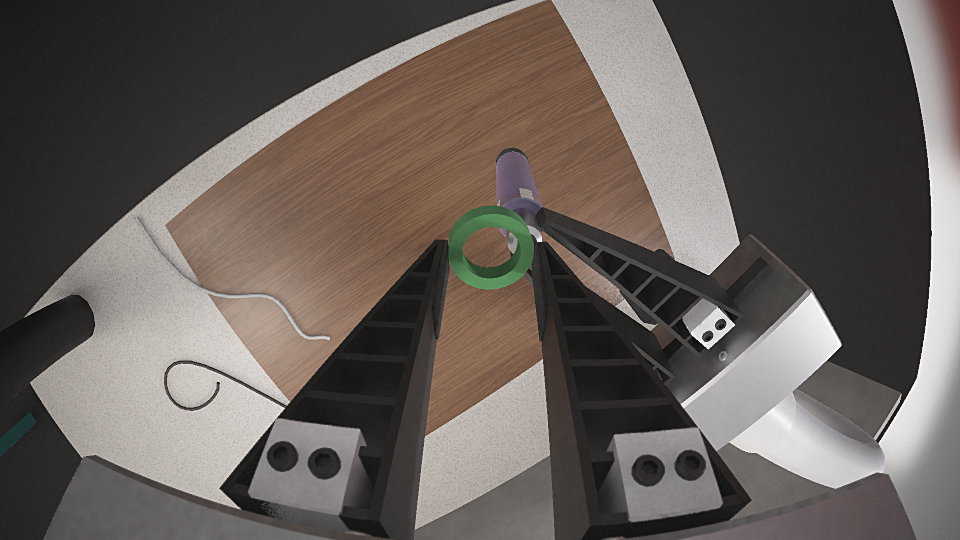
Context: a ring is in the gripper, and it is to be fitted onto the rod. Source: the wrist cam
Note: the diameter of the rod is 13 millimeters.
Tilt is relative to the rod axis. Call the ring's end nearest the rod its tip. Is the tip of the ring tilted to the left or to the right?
The tip is tilted to the left.
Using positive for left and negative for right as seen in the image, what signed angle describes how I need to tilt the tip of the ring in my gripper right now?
-6°
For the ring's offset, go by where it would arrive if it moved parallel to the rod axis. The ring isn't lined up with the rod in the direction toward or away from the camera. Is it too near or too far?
Too near
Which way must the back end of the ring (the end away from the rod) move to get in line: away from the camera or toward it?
Toward it
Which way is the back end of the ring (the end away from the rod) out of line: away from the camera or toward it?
Away from the camera
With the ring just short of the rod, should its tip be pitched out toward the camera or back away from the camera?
Back away from the camera
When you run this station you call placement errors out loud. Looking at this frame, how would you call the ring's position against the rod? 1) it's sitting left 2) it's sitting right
1
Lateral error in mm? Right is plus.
-13 mm
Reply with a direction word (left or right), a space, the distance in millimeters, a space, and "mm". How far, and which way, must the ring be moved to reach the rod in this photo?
right 13 mm
